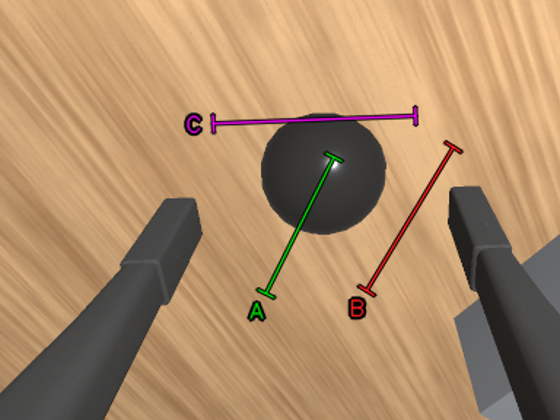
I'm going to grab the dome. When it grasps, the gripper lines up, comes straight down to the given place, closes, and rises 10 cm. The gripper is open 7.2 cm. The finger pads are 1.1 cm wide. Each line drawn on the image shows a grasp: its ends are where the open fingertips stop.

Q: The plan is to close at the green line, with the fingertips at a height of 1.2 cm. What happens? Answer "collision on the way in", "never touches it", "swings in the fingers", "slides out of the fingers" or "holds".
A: collision on the way in
